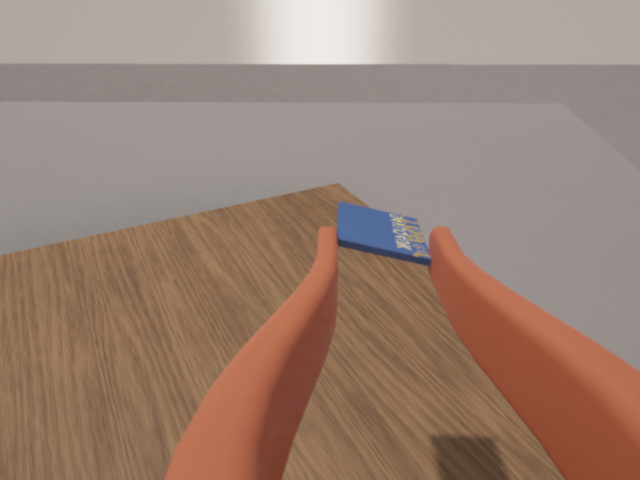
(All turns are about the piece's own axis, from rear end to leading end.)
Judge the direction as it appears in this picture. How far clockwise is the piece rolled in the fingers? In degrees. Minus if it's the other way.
13

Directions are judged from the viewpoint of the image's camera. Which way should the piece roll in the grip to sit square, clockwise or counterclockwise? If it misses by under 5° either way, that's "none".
counterclockwise

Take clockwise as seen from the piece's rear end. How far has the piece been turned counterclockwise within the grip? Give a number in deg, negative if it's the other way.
-13

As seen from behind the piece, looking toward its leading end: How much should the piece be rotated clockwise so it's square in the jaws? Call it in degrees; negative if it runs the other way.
-13
